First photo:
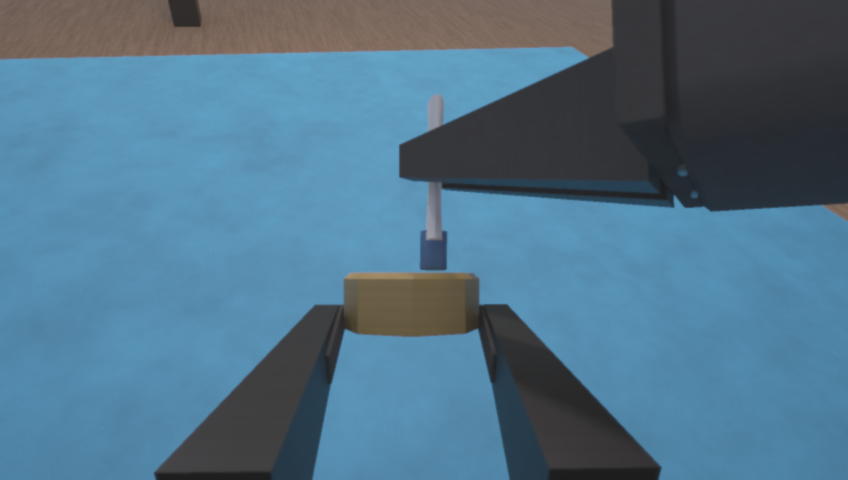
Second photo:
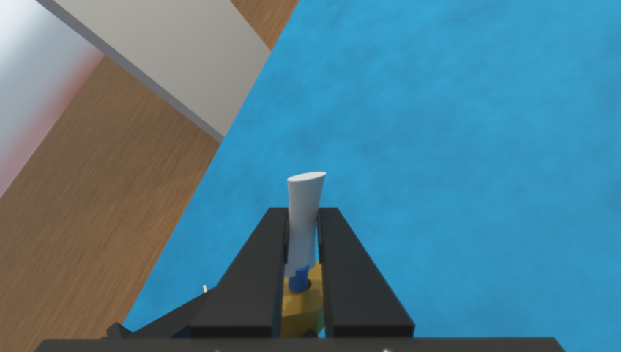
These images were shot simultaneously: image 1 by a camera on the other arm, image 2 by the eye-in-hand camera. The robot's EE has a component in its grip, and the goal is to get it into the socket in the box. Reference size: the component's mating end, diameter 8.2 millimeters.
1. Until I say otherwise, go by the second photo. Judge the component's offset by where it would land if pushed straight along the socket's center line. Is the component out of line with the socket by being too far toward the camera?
Yes

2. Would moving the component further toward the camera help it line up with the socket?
No

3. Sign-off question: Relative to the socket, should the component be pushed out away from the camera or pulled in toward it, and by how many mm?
Out away from the camera, 2.5 mm

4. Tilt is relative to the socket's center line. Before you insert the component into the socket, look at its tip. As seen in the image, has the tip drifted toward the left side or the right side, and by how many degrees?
The left side, 3.5 degrees

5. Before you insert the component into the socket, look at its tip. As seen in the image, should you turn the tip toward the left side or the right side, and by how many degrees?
The right side, 3.5 degrees

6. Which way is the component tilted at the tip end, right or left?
Left

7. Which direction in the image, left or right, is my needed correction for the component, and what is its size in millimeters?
Right, 1.6 mm
